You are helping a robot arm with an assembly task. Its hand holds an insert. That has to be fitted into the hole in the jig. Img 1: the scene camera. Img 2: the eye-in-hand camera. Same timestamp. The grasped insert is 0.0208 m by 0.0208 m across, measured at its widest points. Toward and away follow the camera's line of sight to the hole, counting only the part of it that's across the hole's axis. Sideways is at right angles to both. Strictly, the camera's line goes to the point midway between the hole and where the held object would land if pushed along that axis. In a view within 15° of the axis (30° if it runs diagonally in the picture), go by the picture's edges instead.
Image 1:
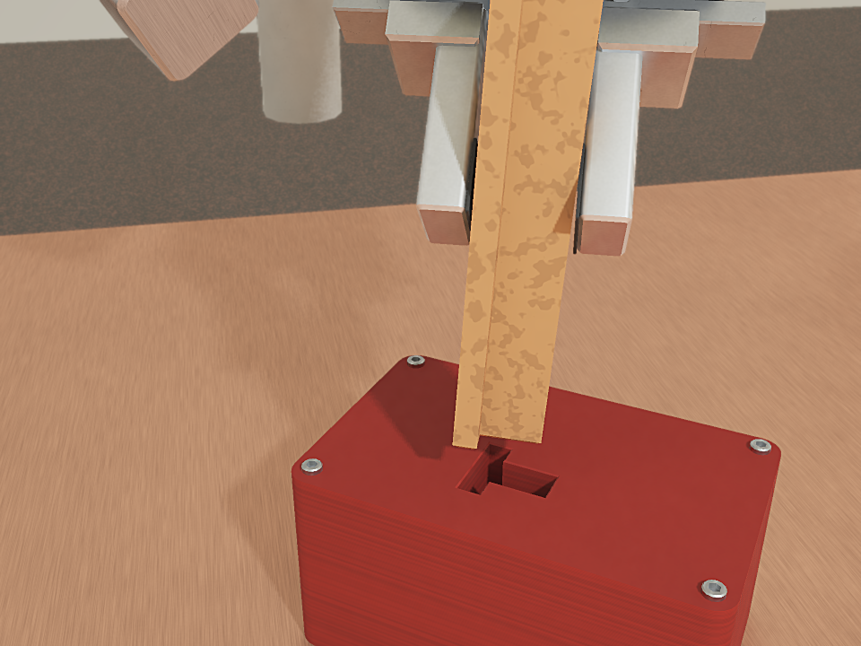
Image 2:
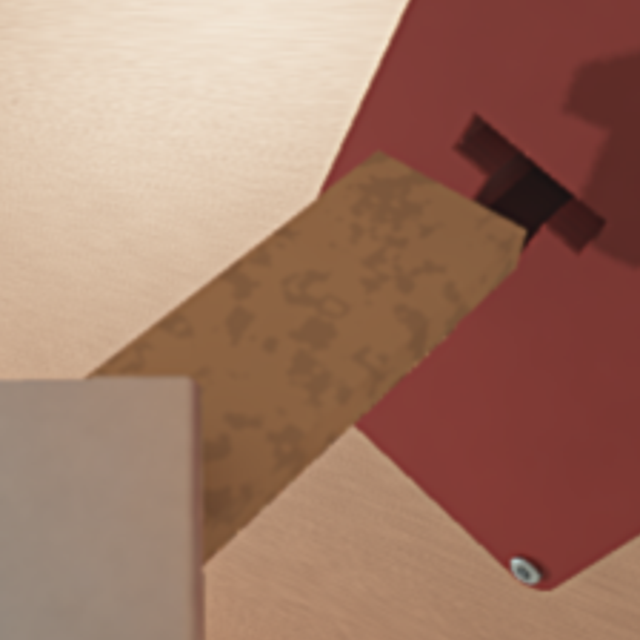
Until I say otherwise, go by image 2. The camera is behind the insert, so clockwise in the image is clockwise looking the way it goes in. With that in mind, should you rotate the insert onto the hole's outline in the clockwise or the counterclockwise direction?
Rotate it in the clockwise direction.
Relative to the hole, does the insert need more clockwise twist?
Yes.
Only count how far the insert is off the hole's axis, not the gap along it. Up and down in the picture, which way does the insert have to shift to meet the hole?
Down
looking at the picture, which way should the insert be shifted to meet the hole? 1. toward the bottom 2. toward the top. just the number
1
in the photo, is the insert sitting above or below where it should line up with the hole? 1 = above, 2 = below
1
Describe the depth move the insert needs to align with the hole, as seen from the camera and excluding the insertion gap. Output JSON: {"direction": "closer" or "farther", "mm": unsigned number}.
{"direction": "farther", "mm": 2.8}
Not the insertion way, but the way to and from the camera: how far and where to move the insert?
2.8 mm farther from the camera
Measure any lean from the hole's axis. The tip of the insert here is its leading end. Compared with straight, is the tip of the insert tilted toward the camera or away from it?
The tip is tilted 4° toward the camera.
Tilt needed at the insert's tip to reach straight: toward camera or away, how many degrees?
Away, 4°
